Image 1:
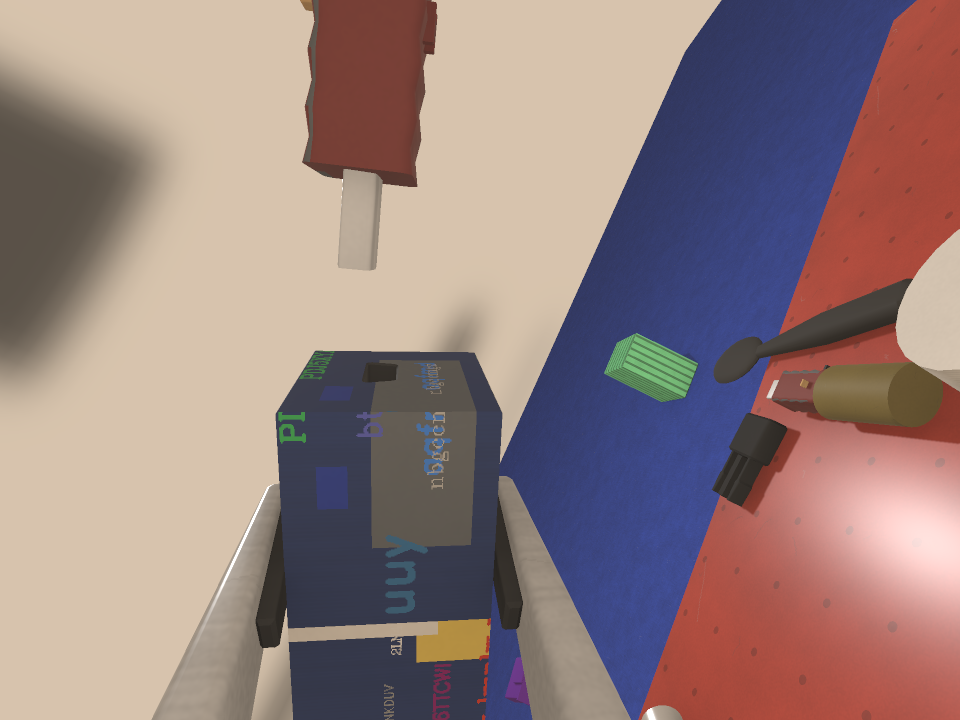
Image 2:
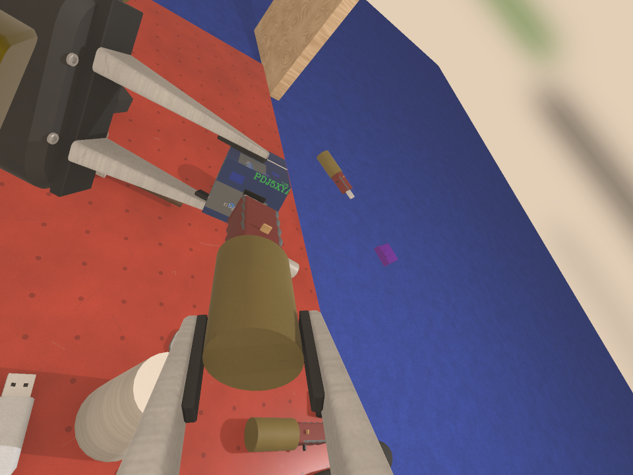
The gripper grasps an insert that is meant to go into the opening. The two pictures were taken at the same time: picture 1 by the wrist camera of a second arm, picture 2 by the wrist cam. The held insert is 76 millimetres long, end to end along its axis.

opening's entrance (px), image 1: [381, 371]
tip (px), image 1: [358, 268]
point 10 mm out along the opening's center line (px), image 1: [380, 302]
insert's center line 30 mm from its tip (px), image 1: [374, 25]
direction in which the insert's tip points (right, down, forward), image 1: [-0.11, 0.98, 0.19]
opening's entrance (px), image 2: [253, 198]
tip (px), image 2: [253, 203]
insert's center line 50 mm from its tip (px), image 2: [253, 284]
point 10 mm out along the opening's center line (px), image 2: [252, 207]
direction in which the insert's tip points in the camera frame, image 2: [-0.14, -0.52, 0.84]
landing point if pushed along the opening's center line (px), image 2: [254, 191]
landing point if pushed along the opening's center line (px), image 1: [359, 373]

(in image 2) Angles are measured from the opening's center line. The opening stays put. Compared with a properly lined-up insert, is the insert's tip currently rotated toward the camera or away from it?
The tip is rotated 6° toward the camera.

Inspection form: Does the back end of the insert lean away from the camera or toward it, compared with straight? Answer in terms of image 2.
The back end leans 6° away from the camera.

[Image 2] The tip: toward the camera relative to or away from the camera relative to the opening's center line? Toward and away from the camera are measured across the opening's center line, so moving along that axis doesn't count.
toward

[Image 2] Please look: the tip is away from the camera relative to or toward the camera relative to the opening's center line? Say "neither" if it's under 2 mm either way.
toward

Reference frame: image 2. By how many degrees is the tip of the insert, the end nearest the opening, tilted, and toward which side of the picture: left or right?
2° to the left

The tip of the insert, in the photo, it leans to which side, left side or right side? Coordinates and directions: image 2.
left

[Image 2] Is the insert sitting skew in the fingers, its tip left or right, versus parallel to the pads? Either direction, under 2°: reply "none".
none

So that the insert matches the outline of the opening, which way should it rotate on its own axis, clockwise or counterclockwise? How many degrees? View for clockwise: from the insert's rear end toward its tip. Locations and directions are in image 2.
counterclockwise, 4°

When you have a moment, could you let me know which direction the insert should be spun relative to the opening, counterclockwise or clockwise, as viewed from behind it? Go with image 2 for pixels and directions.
Counterclockwise
